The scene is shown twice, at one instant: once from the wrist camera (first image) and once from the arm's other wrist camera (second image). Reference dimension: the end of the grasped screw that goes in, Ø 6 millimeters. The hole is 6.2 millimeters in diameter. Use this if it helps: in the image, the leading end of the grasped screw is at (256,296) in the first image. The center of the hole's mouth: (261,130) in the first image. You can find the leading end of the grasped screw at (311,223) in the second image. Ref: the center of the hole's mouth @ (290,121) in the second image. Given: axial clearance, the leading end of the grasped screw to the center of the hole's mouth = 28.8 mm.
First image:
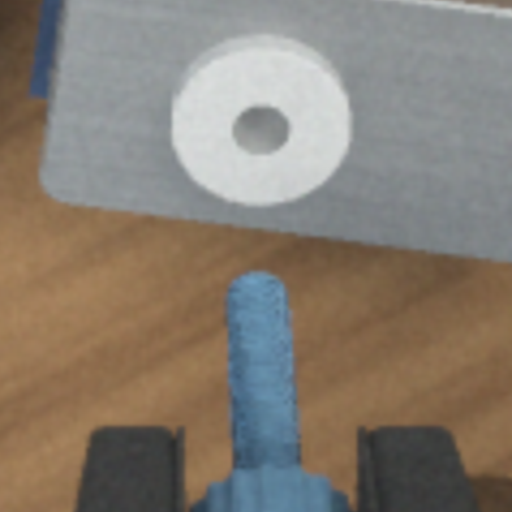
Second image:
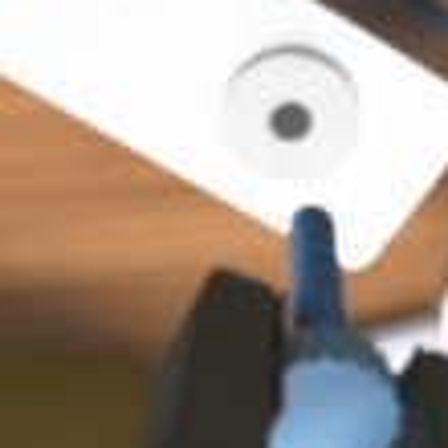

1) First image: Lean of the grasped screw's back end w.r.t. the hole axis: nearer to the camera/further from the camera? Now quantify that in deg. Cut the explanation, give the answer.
0°
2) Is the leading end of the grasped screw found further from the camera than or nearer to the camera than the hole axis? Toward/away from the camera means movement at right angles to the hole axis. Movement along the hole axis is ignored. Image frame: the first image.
Further
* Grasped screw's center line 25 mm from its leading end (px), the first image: (267,470)
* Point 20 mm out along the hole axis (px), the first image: (268,234)
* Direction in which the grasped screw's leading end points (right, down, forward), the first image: [0.00, -0.40, 0.92]
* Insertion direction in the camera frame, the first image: [0.00, -0.40, 0.92]
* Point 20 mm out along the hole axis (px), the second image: (294,191)
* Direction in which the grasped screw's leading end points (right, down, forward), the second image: [-0.04, -0.54, 0.84]
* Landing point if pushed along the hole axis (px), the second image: (304,118)
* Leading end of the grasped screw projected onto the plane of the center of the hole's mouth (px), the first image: (247,140)
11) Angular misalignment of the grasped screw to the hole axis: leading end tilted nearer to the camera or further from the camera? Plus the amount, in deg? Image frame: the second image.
0°
